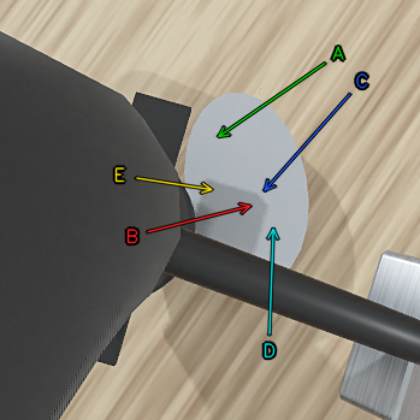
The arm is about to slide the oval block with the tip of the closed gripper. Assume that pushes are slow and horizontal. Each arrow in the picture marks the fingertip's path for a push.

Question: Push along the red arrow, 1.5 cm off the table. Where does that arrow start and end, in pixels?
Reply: From (147, 231) to (249, 206)

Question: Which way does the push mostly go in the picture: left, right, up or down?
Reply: right

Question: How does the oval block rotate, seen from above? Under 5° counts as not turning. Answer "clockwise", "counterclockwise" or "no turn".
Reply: counterclockwise
